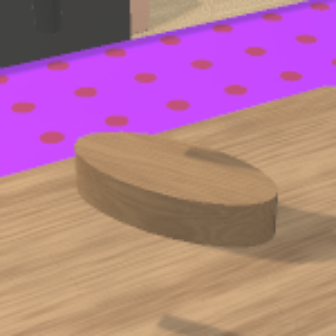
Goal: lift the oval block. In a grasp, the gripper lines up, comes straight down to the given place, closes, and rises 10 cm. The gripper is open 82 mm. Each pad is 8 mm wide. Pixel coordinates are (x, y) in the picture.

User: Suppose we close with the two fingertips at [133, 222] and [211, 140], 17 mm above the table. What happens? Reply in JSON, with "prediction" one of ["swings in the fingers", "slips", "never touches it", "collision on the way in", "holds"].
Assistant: {"prediction": "holds"}
